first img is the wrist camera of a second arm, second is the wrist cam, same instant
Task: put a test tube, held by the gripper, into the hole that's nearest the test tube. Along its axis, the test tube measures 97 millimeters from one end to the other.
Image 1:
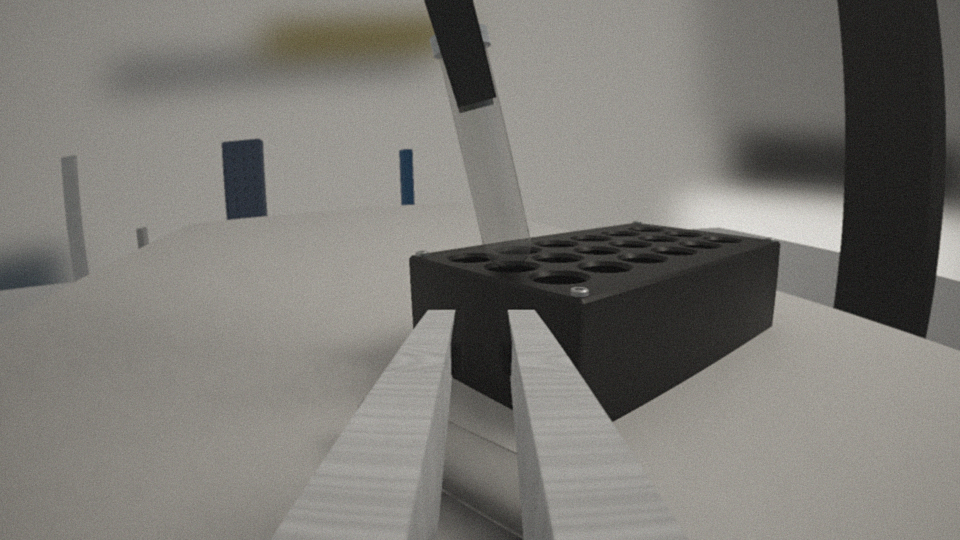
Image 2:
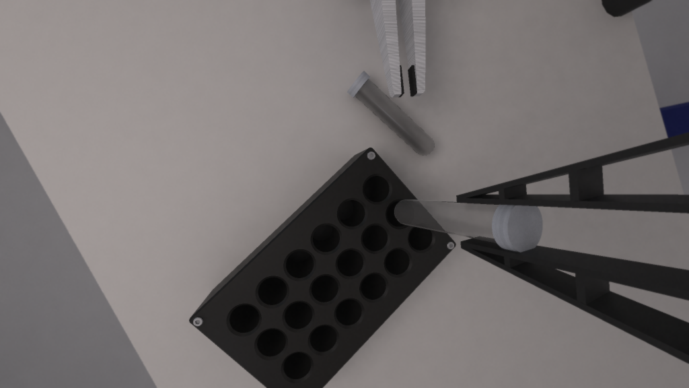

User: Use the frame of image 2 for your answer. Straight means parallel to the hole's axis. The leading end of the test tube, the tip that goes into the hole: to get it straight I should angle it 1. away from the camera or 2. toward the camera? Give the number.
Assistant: 1
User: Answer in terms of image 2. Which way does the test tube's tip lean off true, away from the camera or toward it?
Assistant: Toward
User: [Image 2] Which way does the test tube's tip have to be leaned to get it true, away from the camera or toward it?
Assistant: Away
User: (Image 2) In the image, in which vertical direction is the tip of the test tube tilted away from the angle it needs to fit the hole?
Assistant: Down
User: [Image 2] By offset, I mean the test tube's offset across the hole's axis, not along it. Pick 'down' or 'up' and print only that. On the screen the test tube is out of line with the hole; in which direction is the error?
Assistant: up
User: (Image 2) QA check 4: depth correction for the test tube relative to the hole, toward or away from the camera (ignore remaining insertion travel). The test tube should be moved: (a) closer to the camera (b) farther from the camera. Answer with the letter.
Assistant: b
